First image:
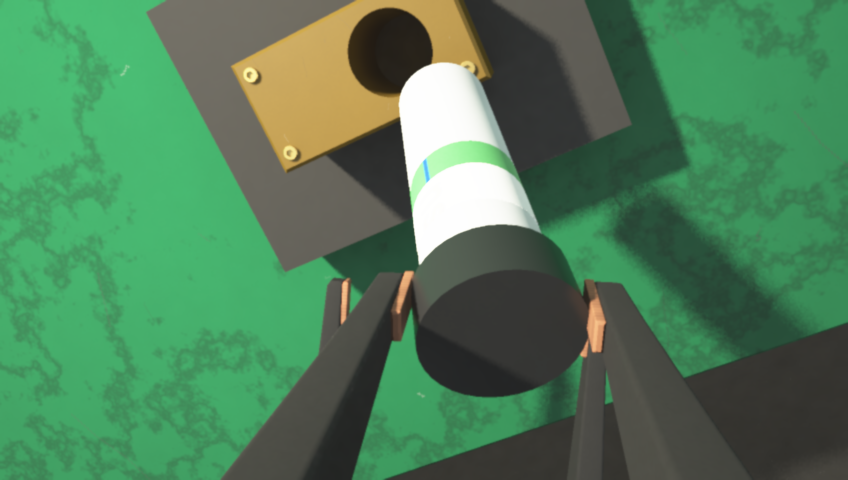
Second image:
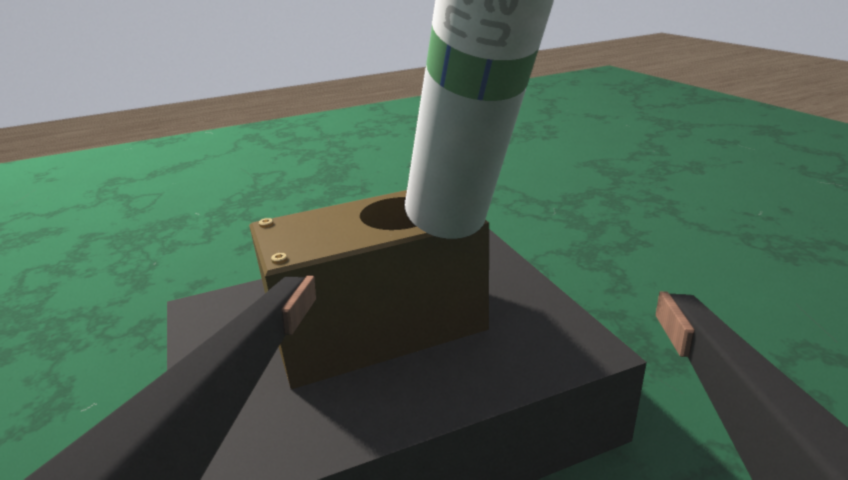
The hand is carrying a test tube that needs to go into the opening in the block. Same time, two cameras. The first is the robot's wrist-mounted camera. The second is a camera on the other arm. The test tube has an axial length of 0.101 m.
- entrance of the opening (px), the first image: [389, 53]
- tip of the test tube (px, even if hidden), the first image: [442, 103]
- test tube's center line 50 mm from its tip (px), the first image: [464, 189]
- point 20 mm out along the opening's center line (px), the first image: [377, 54]
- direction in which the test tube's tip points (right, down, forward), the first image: [-0.08, -0.58, 0.81]
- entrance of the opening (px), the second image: [397, 212]
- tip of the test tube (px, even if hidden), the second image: [445, 210]
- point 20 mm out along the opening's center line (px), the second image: [393, 158]
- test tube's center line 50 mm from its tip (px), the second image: [477, 69]
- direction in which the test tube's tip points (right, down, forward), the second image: [-0.12, 0.65, 0.75]
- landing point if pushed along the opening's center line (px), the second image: [446, 230]
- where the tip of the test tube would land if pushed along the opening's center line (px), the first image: [444, 101]
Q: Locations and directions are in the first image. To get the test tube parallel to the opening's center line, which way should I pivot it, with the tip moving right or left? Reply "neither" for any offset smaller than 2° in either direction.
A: right
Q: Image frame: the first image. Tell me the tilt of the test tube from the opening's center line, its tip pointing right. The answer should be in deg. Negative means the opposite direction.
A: -11.4
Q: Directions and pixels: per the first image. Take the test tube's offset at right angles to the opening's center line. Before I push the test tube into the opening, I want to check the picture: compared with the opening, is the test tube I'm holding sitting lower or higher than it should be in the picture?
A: lower
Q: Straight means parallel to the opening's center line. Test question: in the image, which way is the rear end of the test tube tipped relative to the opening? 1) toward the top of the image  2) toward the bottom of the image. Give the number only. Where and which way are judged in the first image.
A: 2
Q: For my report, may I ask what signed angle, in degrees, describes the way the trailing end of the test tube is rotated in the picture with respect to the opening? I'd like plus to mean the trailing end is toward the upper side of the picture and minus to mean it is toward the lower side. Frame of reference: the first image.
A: -19.0°
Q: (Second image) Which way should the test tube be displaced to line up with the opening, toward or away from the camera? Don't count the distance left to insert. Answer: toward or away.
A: away
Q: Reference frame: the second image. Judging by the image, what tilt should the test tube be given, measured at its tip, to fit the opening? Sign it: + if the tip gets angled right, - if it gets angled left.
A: 9.9°
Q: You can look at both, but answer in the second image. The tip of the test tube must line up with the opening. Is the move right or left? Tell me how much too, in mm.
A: left, 15.9 mm
